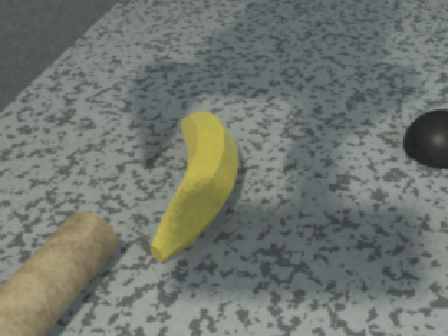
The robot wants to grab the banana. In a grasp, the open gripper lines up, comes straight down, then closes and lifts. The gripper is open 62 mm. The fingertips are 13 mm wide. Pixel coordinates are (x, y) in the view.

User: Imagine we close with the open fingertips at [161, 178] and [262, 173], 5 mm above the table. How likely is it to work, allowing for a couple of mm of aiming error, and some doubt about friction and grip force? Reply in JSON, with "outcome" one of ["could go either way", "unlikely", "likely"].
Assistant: {"outcome": "likely"}
